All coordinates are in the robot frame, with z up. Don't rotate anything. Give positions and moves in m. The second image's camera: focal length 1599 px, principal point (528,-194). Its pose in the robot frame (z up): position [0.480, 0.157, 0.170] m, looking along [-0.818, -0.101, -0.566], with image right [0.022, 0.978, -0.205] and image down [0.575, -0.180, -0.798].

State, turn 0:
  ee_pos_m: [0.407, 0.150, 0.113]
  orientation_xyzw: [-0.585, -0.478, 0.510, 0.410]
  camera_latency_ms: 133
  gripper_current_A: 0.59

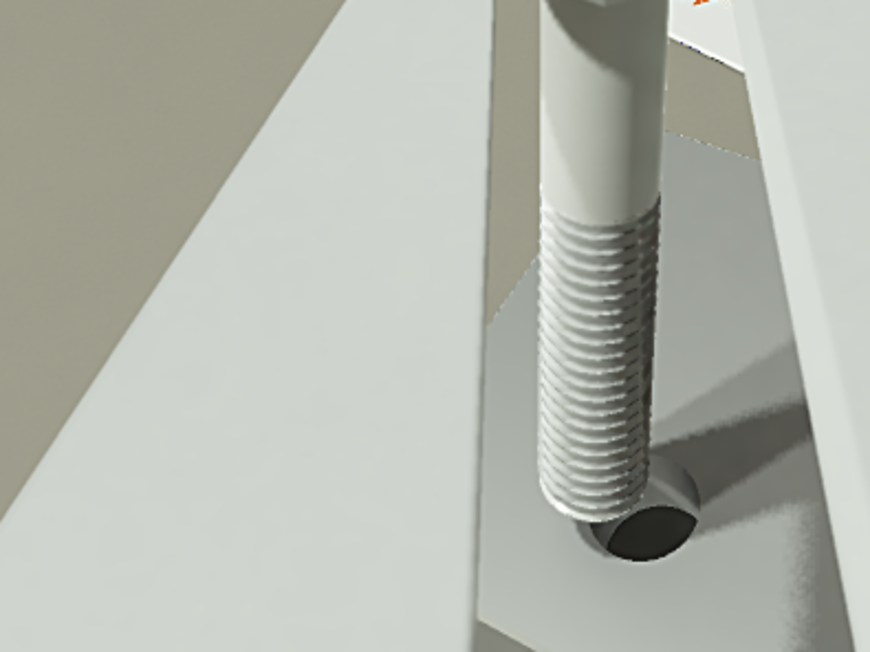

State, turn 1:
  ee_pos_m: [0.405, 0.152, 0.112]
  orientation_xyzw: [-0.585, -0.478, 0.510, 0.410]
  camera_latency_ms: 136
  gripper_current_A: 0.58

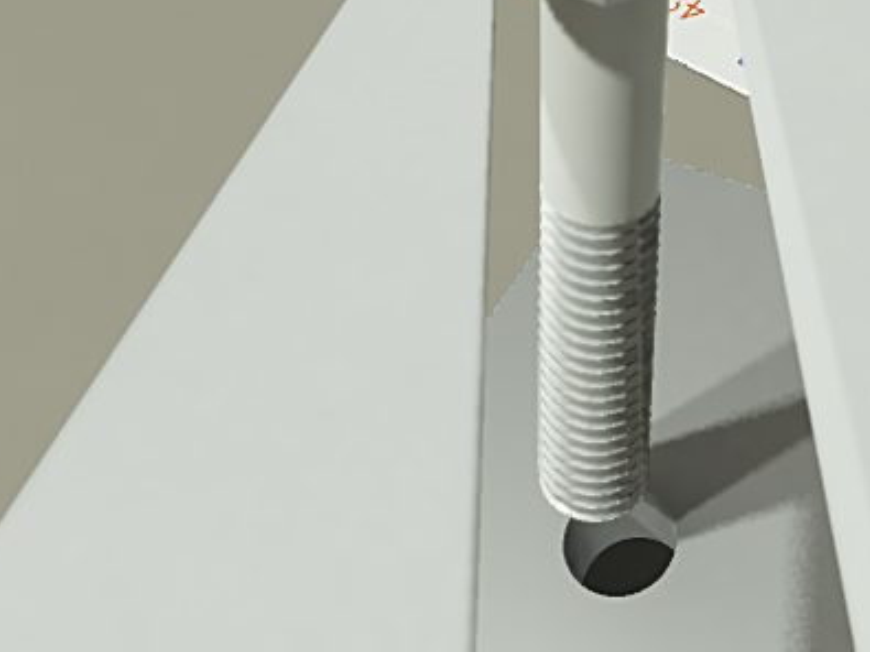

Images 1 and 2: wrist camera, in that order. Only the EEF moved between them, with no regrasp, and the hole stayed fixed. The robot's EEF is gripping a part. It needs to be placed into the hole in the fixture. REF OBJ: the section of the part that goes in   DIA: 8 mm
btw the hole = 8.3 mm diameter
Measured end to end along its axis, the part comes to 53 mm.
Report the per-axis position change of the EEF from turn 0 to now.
[-0.002, 0.002, -0.001]
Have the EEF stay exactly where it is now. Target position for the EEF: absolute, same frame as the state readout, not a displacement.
[0.405, 0.152, 0.112]
